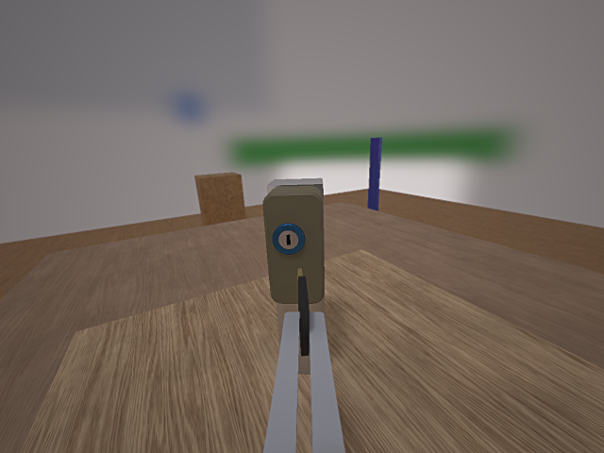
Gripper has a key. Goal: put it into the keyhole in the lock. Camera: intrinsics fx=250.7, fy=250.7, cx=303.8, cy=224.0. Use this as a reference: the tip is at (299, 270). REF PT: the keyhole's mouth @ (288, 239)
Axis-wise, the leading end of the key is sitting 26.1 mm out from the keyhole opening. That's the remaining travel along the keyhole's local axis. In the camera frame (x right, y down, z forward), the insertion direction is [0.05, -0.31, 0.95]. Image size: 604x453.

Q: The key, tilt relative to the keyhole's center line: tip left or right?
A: left
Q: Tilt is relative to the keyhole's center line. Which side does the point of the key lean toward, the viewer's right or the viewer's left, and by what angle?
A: The viewer's left, 7.5°
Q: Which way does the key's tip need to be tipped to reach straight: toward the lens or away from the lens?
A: Away from the lens, by 5.0°.
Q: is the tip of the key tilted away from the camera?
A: no
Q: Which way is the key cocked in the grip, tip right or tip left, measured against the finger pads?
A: left
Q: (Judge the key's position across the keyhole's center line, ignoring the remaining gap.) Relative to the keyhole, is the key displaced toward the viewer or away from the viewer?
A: Away from the viewer
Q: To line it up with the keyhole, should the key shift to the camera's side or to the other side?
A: the camera's side
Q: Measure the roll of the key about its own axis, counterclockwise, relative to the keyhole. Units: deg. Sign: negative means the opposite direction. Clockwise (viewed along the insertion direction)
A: -2.2
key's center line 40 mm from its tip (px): (304, 325)
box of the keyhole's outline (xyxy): [286, 234, 290, 245]
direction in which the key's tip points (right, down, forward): [-0.07, -0.41, 0.91]
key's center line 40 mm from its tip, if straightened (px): (293, 317)
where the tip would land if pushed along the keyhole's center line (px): (302, 251)
